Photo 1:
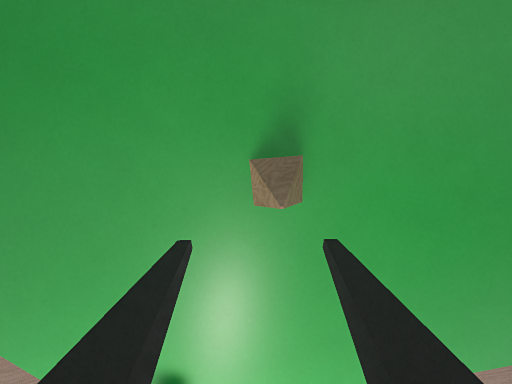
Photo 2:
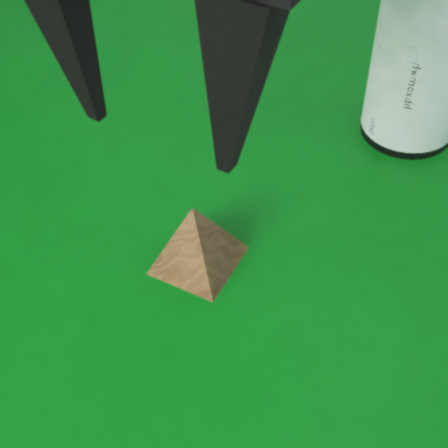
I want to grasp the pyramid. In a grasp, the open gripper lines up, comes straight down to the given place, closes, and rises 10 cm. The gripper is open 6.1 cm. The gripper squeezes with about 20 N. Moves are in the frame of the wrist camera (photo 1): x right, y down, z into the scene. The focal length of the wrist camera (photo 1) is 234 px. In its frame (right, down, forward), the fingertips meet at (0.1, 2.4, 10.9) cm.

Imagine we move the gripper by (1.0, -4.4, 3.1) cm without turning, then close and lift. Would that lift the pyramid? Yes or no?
No
